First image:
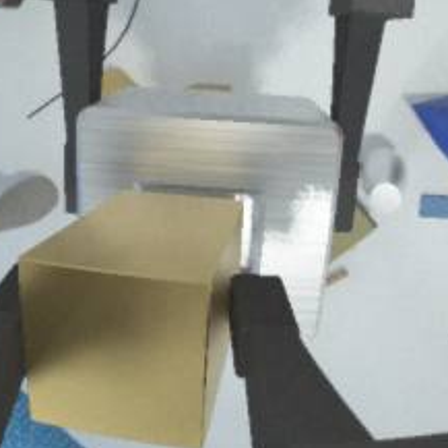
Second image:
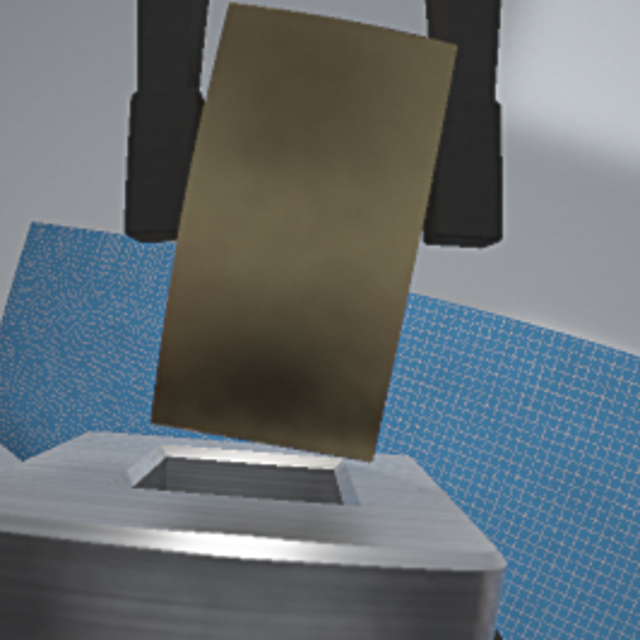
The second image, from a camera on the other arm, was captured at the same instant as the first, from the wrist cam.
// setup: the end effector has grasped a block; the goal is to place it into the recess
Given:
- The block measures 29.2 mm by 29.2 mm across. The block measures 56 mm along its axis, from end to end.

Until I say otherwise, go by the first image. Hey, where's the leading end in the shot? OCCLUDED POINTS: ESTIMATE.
(181, 253)
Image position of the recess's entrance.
(196, 249)
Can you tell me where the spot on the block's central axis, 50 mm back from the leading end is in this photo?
(120, 345)
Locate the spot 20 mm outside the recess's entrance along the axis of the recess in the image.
(190, 283)
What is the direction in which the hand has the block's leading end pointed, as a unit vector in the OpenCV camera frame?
[0.10, -0.13, 0.99]
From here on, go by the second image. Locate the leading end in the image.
(267, 419)
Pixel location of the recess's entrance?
(243, 470)
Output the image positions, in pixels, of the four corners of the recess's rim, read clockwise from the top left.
(122, 483), (167, 446), (334, 459), (347, 502)
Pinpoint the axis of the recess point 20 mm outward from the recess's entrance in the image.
(252, 340)
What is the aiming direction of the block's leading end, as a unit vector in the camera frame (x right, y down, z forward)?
[-0.19, 0.95, 0.25]
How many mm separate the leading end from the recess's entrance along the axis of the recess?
8.5 mm
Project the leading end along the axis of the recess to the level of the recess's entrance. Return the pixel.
(263, 474)
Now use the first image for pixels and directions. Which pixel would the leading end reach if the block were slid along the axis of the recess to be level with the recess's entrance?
(184, 240)
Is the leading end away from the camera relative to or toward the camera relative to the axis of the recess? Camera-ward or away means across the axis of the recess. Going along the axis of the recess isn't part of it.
Toward
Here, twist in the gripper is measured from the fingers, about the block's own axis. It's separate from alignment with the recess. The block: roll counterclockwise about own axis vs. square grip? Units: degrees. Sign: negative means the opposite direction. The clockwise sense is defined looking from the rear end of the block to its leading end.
-0.7
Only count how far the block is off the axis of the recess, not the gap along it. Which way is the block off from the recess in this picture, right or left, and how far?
Left, 3.6 mm
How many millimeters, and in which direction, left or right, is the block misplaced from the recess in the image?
3.6 mm, left
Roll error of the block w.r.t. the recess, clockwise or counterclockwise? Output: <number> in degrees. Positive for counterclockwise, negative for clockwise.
+0.3
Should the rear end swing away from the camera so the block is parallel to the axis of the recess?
Yes
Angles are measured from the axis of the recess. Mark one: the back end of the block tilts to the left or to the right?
left
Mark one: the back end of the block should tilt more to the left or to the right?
right
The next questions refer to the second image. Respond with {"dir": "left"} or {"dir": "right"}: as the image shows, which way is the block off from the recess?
{"dir": "right"}
